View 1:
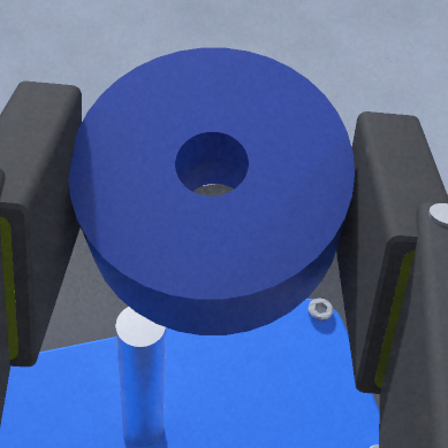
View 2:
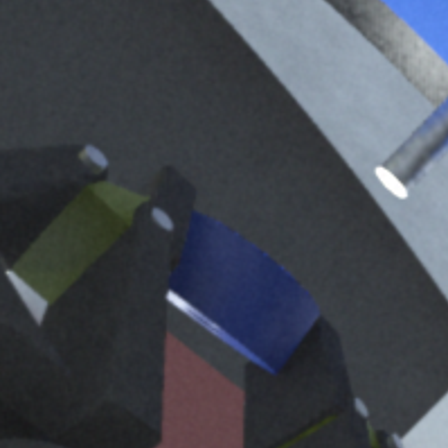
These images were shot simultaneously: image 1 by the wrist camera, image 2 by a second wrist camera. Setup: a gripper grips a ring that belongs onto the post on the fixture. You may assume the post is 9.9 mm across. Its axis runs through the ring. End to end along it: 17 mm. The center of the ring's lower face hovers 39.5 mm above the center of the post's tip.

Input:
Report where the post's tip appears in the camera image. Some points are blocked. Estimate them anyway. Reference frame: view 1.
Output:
(140,324)

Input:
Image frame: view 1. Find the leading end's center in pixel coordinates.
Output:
(214,212)

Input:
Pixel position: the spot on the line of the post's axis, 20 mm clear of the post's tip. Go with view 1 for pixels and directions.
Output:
(139,267)

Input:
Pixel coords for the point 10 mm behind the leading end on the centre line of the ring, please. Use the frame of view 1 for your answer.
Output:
(213,185)

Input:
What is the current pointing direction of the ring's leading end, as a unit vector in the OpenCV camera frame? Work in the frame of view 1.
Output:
[-0.01, 0.47, 0.88]

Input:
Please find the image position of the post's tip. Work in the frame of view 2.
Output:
(391,182)

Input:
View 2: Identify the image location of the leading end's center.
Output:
(247,262)

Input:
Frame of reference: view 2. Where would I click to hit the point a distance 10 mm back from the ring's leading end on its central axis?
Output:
(221,297)

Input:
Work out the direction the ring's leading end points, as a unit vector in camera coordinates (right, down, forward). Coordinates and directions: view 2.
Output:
[0.59, -0.80, 0.14]

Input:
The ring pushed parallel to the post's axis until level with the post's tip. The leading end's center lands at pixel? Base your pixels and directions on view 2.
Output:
(363,145)

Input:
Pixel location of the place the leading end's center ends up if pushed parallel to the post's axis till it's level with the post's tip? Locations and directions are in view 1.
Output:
(203,335)

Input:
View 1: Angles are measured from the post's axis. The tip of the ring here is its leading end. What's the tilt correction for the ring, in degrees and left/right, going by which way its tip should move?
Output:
5° left

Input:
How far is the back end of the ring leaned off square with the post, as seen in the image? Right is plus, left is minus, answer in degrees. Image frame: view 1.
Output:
-5°

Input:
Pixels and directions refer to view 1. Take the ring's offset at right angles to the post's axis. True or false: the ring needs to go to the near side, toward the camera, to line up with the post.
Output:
False

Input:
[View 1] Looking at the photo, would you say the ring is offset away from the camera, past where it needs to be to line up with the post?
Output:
No

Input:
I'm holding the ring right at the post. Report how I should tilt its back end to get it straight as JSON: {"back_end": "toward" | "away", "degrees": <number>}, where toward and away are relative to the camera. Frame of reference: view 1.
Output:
{"back_end": "away", "degrees": 13}

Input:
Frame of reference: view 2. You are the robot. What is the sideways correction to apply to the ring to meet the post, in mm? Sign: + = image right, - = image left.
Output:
+11 mm
